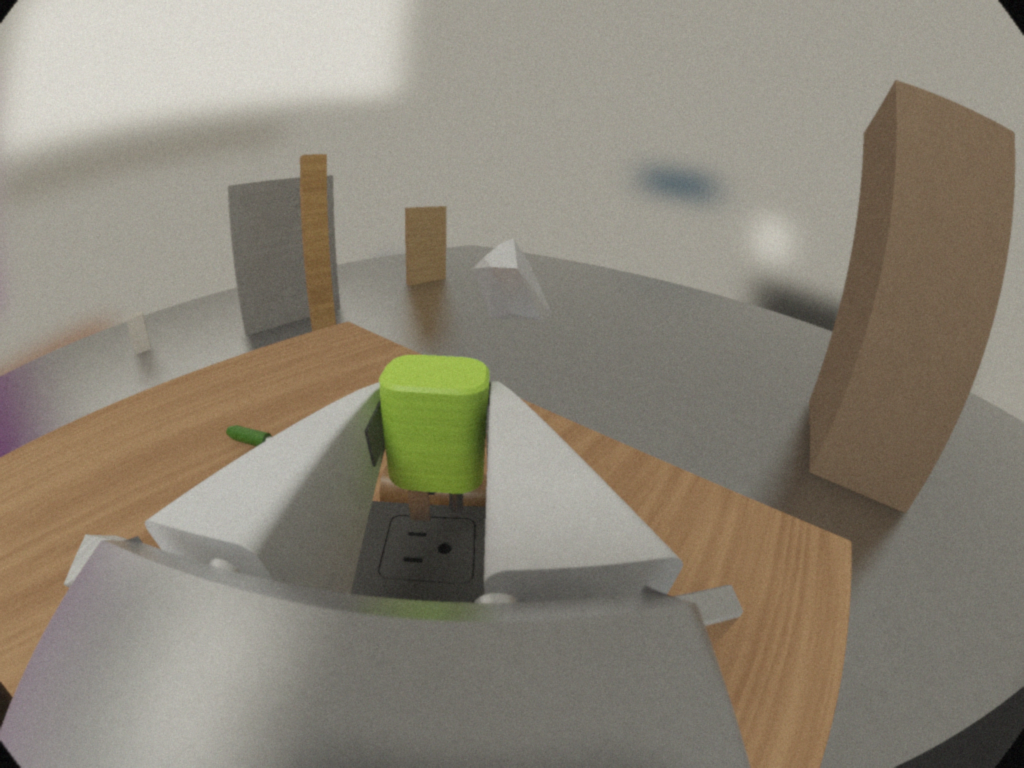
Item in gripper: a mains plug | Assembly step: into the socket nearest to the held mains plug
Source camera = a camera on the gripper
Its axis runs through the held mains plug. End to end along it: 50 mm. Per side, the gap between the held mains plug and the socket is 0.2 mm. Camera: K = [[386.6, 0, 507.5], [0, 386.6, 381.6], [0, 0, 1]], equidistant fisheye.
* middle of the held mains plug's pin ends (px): x=438, y=507
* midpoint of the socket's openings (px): x=428, y=547
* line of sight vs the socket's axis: 38.9°
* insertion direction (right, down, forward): [-0.04, 0.89, 0.45]
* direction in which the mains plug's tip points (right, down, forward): [-0.08, 0.90, 0.43]
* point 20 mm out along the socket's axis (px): x=423, y=510
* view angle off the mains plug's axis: 45.5°
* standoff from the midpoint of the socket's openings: 22.1 mm
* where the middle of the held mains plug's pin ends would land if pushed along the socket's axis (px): x=442, y=548
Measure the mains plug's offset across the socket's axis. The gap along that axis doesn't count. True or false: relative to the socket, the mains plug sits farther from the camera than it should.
False
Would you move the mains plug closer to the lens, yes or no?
No
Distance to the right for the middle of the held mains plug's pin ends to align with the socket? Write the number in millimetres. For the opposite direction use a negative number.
-5.1
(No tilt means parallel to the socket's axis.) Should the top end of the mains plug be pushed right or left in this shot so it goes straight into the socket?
Left.
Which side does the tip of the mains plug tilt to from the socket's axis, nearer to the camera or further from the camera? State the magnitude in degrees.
nearer, 0.8°
